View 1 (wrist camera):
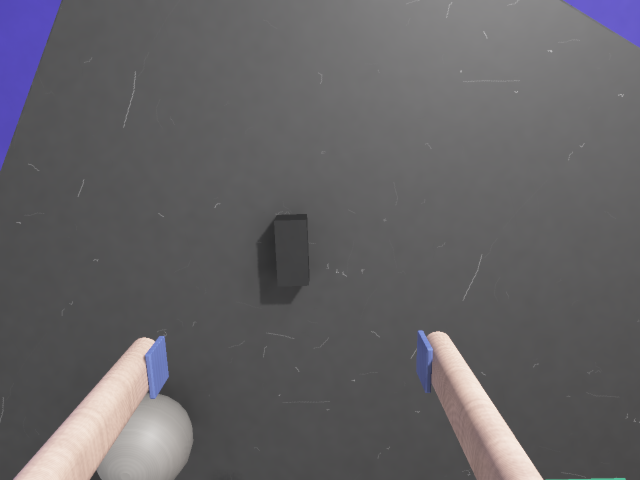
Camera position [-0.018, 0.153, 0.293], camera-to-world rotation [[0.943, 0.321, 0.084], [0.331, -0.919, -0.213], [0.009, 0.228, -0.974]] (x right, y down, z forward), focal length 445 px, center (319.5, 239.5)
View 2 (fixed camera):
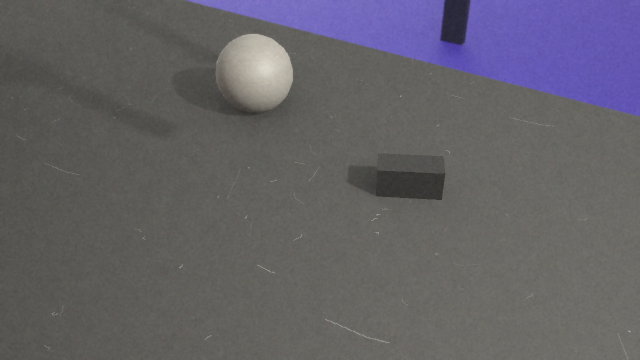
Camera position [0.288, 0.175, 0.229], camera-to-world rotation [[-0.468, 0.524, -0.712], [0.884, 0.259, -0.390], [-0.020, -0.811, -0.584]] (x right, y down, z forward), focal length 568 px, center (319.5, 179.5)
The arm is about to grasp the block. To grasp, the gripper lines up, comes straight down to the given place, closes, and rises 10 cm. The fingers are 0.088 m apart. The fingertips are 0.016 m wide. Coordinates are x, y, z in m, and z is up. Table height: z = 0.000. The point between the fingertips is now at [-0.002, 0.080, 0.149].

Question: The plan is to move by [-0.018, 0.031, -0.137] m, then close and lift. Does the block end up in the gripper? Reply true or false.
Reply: false

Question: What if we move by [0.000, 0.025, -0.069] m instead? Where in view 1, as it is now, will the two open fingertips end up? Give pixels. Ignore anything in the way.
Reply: [226, 243] and [405, 240]

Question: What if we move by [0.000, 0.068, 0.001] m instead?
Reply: [221, 174] and [498, 169]

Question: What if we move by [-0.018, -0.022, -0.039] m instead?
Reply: [144, 344] and [341, 340]

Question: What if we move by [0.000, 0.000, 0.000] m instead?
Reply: [167, 355] and [416, 350]

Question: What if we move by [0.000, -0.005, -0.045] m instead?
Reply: [196, 318] and [390, 314]

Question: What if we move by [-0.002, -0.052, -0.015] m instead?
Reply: [139, 447] and [355, 442]

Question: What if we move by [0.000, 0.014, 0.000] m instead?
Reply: [177, 322] and [431, 316]
